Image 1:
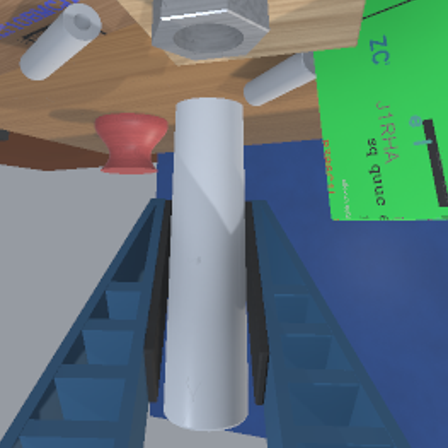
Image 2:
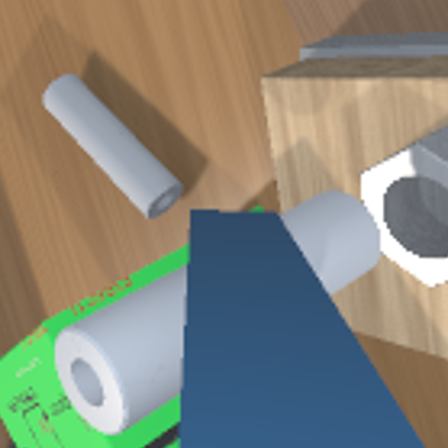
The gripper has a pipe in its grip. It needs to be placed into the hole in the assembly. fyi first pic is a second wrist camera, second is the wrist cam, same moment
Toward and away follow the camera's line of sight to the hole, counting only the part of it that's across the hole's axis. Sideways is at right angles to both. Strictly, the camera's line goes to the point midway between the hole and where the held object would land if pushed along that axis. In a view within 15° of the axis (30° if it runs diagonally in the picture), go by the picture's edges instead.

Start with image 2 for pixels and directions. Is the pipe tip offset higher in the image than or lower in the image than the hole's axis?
higher
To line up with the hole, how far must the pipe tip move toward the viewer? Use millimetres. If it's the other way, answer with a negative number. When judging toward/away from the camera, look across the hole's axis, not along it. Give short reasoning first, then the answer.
Image 2: tip at (342, 232), hole at (422, 217)
Image 1: tip at (209, 107), hole at (208, 39)
Let g be the gap along the axis, d the offset away from image 2's camera, and s the offset downward in image 2
s ≈ -5.7 mm
In image 2 it looks 13.0 mm out along the axis: 0.62 g + 0.78 d + 0.02 s = 13.0
In image 1 it looks 17.0 mm out along the axis: 0.91 g + 0.26 d - 0.32 s = 17.0
Solving: g = 15.4 mm, d = 4.6 mm
Final answer: 4.6
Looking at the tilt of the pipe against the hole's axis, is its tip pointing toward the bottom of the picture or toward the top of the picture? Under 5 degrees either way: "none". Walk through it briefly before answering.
Tip at (342, 232)
50 mm back along its center line: (150, 345)
If it were straight, that would be at (150, 352)
The difference has a component of 5.3 px toward the top of the picture
At about 6.67 px/mm, that's 5.3 / 6.67 = 0.8 mm
Its back end leans asin(0.8 / 50) = 1° that way, so its tip points toward the bottom of the picture
Final answer: none
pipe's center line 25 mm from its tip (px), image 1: (208, 212)
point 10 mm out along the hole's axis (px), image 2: (393, 237)
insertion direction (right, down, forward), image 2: [0.77, -0.32, 0.55]
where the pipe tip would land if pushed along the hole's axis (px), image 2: (387, 204)
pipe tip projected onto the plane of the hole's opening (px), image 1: (208, 51)
